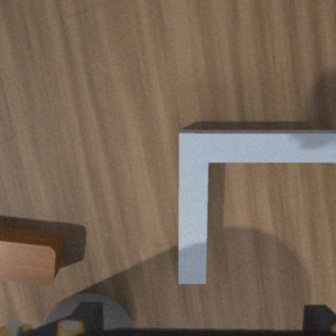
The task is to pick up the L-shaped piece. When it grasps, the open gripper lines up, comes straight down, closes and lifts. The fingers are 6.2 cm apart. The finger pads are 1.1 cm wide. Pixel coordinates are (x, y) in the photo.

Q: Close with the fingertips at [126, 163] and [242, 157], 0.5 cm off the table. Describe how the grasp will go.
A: A finger hits the L-shaped piece on the way in.
